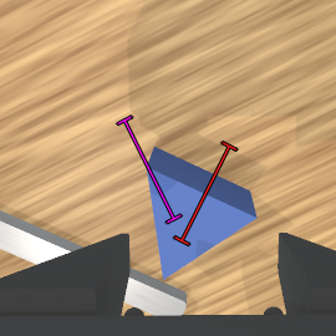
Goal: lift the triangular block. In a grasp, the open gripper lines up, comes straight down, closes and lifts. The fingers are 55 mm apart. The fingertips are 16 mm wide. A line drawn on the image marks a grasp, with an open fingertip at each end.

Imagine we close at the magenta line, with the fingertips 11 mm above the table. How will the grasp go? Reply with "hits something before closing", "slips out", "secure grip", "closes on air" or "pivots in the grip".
hits something before closing
